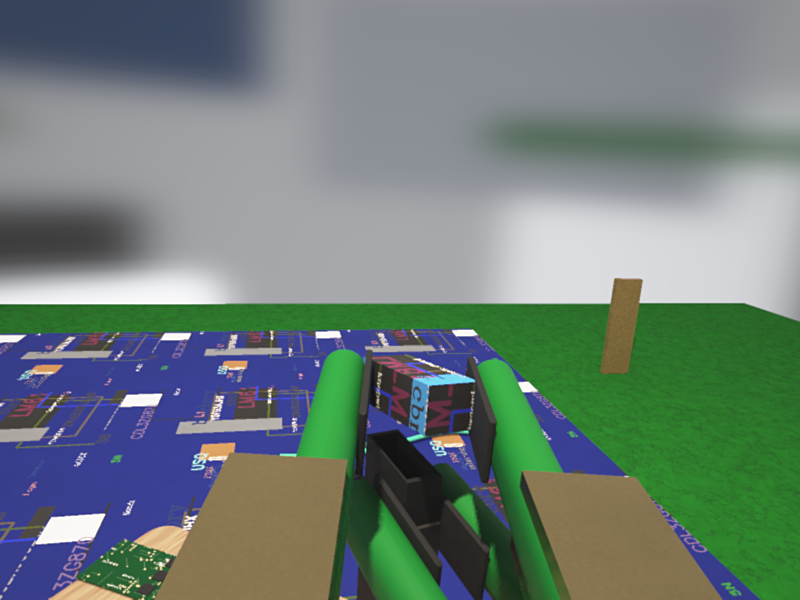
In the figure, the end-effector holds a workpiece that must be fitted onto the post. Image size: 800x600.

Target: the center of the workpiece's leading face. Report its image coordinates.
[413, 414]

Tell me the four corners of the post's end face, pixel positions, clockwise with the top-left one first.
[366, 434], [397, 429], [442, 475], [407, 483]

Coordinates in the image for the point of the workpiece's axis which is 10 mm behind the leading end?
[416, 380]

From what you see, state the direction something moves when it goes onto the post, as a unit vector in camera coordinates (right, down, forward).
[-0.06, 0.97, 0.24]

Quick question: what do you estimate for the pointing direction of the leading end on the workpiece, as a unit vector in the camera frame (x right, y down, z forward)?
[-0.08, 0.99, 0.10]

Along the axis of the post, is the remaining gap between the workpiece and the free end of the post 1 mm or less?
no

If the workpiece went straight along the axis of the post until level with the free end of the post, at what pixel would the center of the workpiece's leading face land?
[410, 457]

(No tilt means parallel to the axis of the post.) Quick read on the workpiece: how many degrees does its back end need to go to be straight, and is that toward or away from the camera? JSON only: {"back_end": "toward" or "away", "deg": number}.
{"back_end": "toward", "deg": 9}

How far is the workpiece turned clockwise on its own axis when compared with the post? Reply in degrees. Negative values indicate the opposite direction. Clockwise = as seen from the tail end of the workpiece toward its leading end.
-6

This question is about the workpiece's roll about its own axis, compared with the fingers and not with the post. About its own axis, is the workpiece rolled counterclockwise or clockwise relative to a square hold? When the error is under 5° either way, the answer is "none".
counterclockwise

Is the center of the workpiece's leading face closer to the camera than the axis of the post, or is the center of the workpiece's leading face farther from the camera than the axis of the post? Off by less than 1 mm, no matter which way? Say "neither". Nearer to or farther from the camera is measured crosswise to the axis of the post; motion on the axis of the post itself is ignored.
closer

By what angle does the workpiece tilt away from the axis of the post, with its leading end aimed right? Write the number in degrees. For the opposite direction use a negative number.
-1

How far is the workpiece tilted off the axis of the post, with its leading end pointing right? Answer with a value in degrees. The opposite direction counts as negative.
-1

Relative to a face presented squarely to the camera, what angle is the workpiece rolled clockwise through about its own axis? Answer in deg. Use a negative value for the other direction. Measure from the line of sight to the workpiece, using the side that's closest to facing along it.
-35
